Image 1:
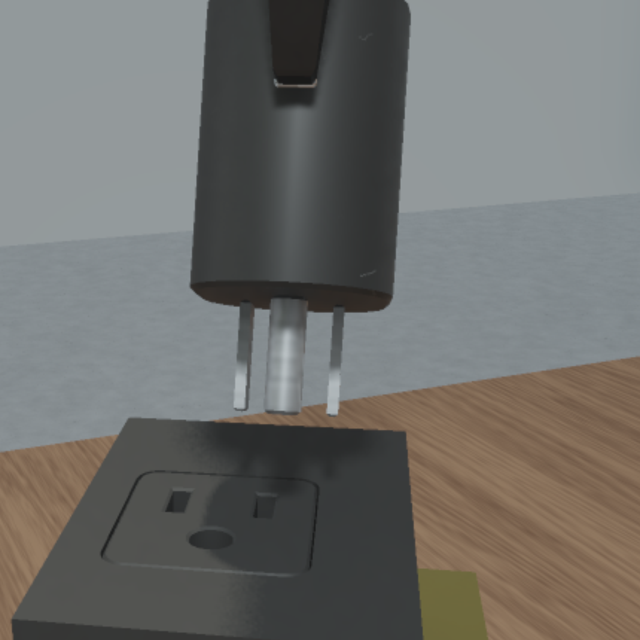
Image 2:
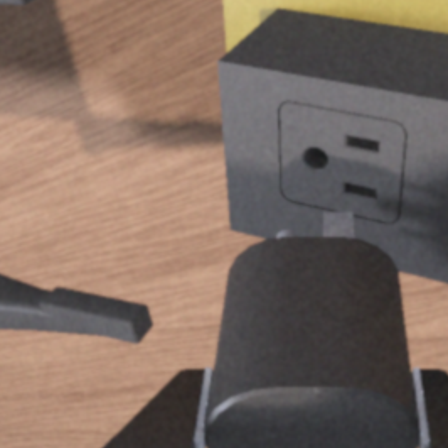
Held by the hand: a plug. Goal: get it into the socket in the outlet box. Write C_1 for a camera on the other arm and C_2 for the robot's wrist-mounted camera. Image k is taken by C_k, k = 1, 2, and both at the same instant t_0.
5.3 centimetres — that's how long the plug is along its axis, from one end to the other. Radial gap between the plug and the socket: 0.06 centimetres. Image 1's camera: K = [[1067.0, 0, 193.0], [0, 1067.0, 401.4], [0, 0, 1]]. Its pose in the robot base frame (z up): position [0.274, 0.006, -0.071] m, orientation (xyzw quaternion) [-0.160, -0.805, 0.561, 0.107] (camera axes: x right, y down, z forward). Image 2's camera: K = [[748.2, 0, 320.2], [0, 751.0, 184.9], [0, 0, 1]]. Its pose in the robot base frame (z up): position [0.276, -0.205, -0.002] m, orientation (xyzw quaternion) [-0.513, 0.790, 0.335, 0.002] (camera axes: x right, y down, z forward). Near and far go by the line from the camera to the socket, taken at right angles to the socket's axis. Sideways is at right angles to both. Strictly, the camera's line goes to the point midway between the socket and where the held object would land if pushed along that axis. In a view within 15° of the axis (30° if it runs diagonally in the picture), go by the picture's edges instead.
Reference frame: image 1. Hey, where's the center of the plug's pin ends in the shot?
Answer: x=284, y=414

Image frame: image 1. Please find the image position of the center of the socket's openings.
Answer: x=216, y=518

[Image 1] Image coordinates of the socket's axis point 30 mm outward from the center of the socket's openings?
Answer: x=216, y=312

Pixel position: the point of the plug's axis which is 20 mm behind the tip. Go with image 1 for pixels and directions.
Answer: x=293, y=265

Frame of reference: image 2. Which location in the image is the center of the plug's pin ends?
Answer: x=314, y=237

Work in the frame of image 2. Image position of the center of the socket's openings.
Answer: x=339, y=164

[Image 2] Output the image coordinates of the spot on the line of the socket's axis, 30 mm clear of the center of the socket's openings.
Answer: x=290, y=241

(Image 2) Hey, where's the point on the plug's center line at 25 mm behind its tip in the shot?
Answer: x=313, y=320

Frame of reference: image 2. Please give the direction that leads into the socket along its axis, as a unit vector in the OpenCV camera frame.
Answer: [0.35, -0.53, 0.78]

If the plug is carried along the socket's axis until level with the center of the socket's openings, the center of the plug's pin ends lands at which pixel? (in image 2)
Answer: x=338, y=196

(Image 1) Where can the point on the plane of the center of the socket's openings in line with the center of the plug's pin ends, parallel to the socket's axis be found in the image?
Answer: x=281, y=522

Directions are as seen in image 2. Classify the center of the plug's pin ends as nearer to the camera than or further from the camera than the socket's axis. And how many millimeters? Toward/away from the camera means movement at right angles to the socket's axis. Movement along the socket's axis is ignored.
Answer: 8 mm further

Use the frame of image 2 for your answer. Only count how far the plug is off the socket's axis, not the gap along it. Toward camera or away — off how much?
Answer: 8 mm away from the camera.

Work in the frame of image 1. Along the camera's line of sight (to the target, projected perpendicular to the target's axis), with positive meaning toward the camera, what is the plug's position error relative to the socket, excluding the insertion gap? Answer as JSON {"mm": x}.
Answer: {"mm": 1}

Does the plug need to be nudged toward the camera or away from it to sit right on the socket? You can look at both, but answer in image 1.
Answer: Away from it
